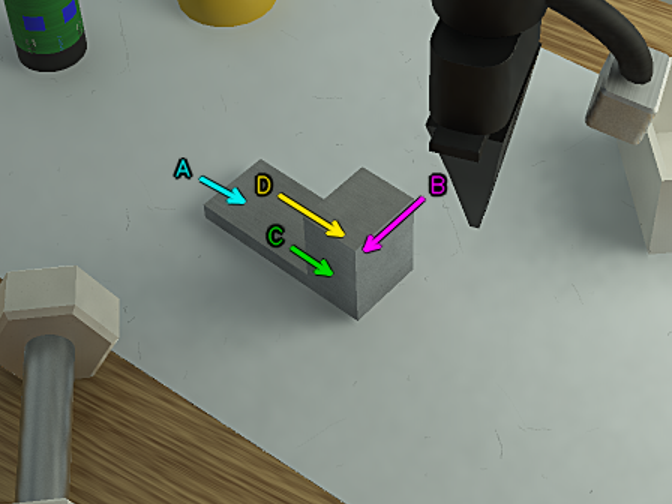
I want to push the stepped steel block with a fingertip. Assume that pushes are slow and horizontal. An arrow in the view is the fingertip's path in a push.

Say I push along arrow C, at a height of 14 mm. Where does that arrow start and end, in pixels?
From (292, 248) to (329, 273)

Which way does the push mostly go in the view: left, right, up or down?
right

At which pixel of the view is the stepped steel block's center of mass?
(336, 236)

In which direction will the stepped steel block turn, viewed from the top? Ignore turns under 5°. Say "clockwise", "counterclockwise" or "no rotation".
counterclockwise
